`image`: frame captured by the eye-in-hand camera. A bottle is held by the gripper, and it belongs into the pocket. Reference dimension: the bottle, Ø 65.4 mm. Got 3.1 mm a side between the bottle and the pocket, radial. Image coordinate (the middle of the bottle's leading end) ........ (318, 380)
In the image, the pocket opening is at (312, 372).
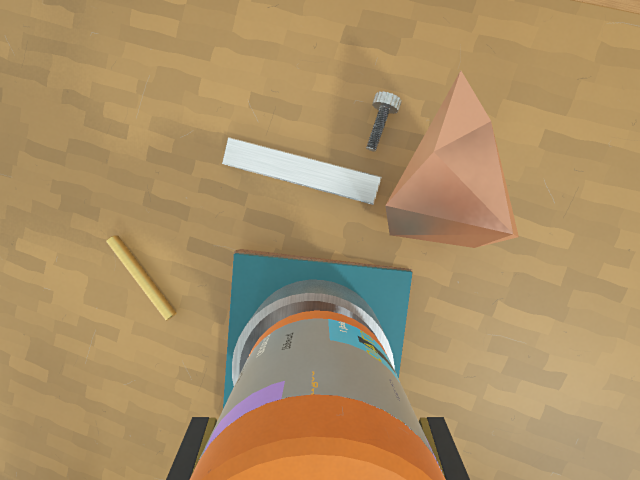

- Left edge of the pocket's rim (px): (239, 366)
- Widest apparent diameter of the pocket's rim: 147 px
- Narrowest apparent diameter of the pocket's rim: 139 px
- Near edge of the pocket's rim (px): (317, 301)

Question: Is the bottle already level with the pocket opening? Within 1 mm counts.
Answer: No
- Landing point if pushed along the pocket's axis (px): (319, 367)

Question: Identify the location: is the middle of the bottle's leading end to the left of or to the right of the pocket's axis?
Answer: Right

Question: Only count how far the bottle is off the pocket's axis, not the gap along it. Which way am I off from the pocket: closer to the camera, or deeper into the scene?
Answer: Closer to the camera.

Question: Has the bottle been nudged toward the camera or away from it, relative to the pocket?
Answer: Toward it

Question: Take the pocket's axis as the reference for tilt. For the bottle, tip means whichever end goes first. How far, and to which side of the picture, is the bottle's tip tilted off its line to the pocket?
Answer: 2° to the left

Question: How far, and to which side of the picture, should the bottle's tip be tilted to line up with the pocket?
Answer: 2° to the right

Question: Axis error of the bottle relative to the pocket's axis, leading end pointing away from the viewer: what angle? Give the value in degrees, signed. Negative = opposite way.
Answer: 0
